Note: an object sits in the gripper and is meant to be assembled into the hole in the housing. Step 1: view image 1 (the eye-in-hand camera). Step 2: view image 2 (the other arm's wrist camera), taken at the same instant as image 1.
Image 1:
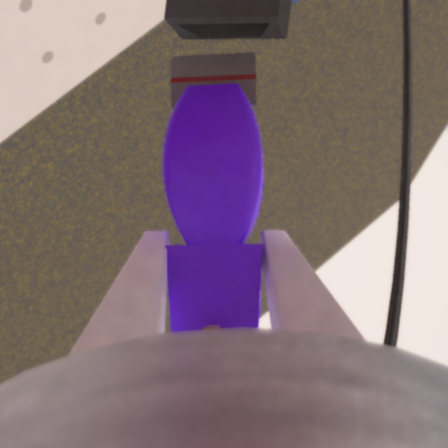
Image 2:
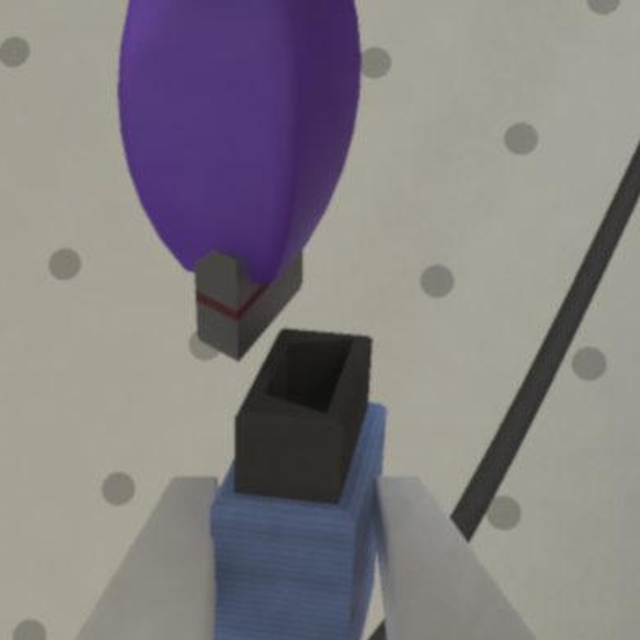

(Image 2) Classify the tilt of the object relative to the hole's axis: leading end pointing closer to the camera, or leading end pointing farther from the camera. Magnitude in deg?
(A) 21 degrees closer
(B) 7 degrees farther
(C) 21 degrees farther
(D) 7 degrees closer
B
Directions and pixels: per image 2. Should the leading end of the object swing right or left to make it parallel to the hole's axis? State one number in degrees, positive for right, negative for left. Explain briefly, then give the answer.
Leading end at (247, 319)
20 mm back along its center line: (243, 72)
If it were straight, that would be at (250, 64)
The difference has a component of 6.4 px left
At about 13.71 px/mm, that's 6.4 / 13.71 = 0.5 mm
Its back end leans asin(0.5 / 20) = 1° that way, so its leading end points right
So: -1
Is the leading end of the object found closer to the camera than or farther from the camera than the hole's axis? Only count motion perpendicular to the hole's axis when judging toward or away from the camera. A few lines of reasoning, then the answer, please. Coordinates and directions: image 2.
Image 2: leading end at (247, 319), hole at (308, 370)
Image 1: leading end at (214, 59), hole at (226, 30)
Let g be the gap along the axis, d the offset away from image 2's camera, and s the offset to the right in image 2
s ≈ -5.1 mm
In image 2 it looks 4.0 mm out along the axis: 0.92 g + 0.39 d + 0.01 s = 4.0
In image 1 it looks -1.4 mm across the axis (right is positive): -0.88 d - 0.47 s = -1.4
Solving: g = 2.6 mm, d = 4.3 mm
So: farther
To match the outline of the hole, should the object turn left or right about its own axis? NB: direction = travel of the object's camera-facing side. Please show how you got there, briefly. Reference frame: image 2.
Across its leading end, its midline runs from (223, 315) to (270, 324)
Matched to the hole, that would run from (222, 317) to (272, 321)
So it's rolled about 11° left
So: right
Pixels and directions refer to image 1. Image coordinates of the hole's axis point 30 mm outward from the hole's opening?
(204, 218)
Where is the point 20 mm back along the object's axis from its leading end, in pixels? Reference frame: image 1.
(215, 176)
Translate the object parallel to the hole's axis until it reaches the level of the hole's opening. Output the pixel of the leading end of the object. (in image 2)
(246, 348)
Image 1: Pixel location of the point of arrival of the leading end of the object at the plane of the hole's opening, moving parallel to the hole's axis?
(215, 44)
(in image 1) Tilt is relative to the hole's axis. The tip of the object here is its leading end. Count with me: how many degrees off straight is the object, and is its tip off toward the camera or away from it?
2 degrees, away from the camera.
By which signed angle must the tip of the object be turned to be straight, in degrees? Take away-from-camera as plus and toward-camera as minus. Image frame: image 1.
-2°
